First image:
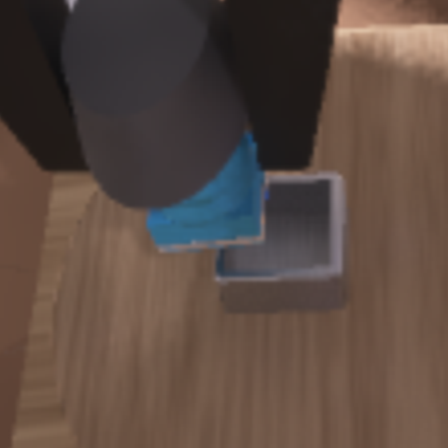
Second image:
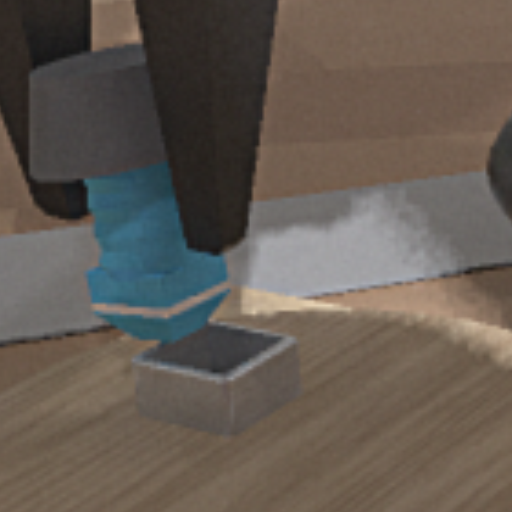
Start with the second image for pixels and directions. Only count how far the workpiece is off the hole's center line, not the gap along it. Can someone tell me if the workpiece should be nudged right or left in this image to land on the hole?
It should be nudged right.
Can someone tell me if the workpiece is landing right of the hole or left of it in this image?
It's landing left of it.
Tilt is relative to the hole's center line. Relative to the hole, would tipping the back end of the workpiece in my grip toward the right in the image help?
Yes
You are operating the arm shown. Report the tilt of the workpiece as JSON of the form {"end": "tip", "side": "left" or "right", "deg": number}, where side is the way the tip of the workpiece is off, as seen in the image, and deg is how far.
{"end": "tip", "side": "right", "deg": 3}
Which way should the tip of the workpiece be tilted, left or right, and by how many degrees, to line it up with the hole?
Left, 3 degrees
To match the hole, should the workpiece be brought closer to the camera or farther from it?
Closer
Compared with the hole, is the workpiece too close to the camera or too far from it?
Too far
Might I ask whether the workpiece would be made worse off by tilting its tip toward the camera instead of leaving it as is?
Yes
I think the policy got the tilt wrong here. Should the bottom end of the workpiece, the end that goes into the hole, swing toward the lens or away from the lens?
away
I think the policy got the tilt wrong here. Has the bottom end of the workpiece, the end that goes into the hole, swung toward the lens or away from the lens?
toward
